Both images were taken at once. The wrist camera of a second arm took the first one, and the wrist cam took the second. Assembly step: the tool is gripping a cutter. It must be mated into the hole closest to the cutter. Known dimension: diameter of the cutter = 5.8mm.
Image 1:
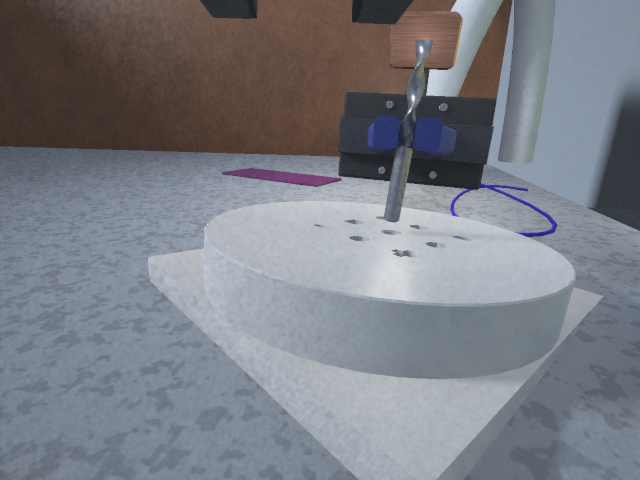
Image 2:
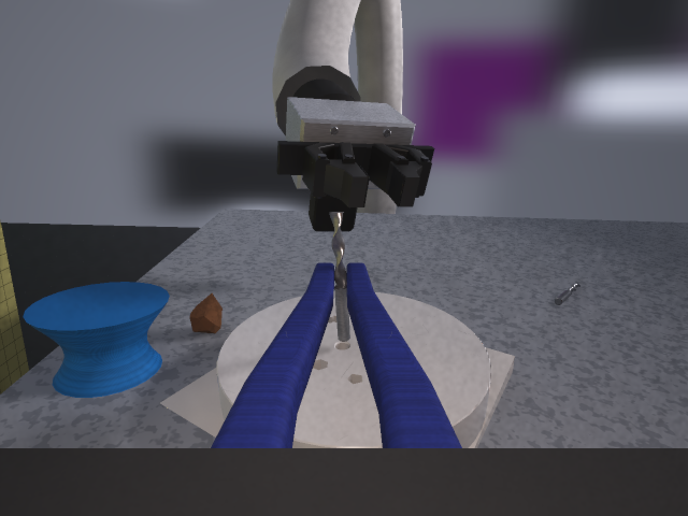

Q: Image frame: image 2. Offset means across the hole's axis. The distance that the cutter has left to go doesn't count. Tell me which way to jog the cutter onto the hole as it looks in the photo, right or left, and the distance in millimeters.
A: Left, 1 millimeter
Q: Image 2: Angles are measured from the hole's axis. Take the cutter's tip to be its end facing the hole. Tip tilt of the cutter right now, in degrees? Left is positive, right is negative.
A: -3.1°
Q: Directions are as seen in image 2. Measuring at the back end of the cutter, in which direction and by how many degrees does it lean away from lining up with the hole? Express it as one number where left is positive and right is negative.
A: +3.1°
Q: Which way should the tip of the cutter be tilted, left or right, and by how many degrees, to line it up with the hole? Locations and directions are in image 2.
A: Left, 3.1 degrees
